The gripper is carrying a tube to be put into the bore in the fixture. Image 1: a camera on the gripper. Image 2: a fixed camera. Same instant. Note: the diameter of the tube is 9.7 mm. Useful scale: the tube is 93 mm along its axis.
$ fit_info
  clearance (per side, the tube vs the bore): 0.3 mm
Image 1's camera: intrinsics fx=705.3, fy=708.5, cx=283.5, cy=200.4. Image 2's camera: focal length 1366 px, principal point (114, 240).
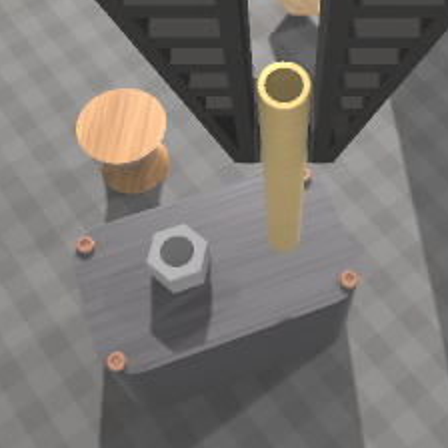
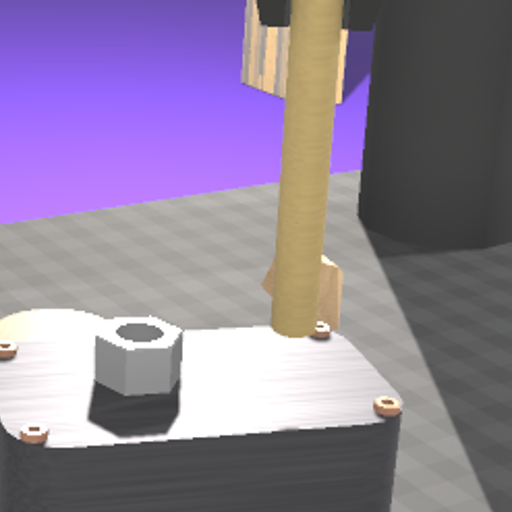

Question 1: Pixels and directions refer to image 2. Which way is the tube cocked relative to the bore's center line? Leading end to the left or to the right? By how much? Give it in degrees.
right, 1°

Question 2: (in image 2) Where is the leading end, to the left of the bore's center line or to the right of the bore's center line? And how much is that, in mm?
right, 32.5 mm

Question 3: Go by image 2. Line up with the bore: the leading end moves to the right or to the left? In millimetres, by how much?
left, 32.5 mm

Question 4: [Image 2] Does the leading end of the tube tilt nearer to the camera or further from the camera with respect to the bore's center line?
further
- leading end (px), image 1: (284, 236)
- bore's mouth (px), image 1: (177, 251)
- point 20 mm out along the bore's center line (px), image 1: (168, 222)
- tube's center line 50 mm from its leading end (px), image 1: (284, 174)
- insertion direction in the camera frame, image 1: [-0.01, 0.46, 0.89]
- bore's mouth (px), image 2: (139, 332)
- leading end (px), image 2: (293, 325)
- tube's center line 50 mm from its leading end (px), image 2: (309, 106)
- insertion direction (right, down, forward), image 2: [-0.03, 0.94, 0.34]
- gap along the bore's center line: 2.8 mm
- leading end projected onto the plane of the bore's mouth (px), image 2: (292, 338)
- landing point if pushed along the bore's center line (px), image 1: (283, 240)
